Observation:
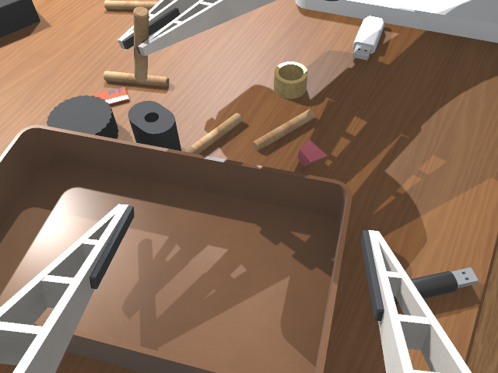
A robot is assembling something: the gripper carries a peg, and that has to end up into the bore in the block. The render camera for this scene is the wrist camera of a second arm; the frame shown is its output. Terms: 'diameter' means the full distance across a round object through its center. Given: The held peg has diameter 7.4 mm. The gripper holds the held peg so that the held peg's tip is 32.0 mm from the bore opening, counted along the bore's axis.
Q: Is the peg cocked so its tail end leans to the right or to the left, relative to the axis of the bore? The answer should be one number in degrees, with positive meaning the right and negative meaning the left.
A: 9
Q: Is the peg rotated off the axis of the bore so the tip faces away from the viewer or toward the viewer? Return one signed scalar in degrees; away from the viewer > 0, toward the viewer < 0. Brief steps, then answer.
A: If it were straight, the peg would be seen about 52° from end-on
It's seen about 38° from end-on
Its tail end leans 52 - 38 = 14° toward the viewer, so its tip points away from the viewer
So: 14
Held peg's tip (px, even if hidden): (140, 77)
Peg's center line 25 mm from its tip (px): (141, 47)
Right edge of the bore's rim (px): (158, 115)
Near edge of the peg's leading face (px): (141, 81)
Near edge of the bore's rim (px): (152, 122)
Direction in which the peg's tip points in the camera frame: [-0.20, 0.44, 0.88]
